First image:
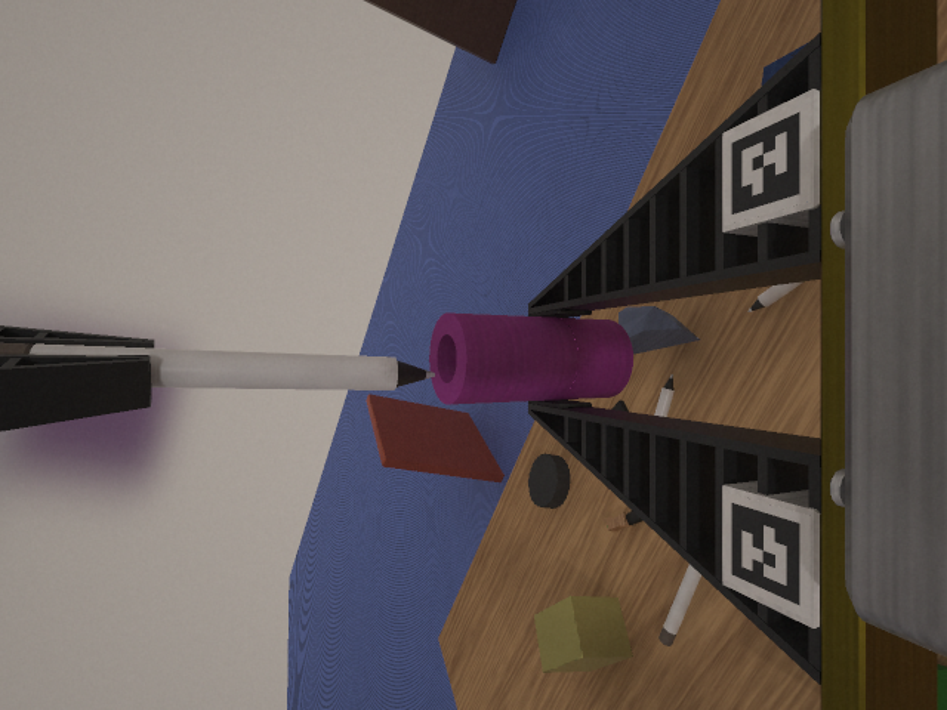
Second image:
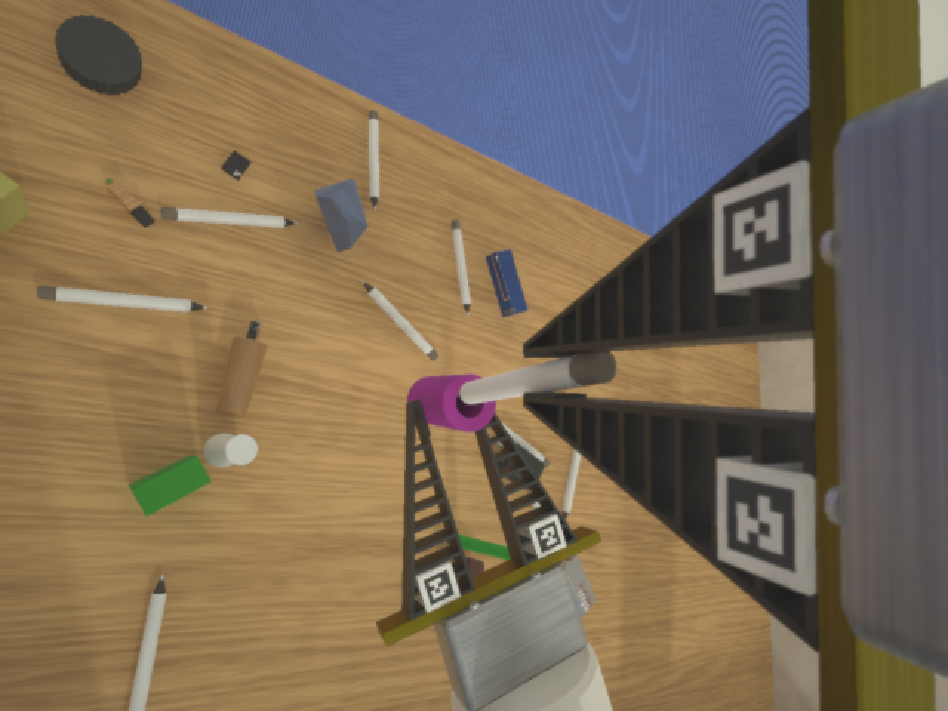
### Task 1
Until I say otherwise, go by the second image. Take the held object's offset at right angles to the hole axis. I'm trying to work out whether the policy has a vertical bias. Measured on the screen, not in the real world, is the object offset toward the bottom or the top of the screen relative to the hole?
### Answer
Top
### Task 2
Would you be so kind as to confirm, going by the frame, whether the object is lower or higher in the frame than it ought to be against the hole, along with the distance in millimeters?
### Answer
Higher, 3.0 mm
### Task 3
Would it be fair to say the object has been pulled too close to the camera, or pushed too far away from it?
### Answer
pulled
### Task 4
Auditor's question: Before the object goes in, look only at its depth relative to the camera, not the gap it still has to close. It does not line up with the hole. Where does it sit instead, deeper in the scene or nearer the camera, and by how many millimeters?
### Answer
Nearer the camera, 5.9 mm
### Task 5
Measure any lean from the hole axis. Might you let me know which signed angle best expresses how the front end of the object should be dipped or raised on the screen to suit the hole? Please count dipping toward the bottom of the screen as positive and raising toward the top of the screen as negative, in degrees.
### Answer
-5.3°
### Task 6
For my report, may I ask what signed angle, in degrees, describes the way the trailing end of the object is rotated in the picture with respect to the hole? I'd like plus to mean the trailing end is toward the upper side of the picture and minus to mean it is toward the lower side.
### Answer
+5.3°
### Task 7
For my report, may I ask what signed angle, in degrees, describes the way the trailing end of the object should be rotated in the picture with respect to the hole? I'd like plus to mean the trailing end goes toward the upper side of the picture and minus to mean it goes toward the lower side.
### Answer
-5.3°
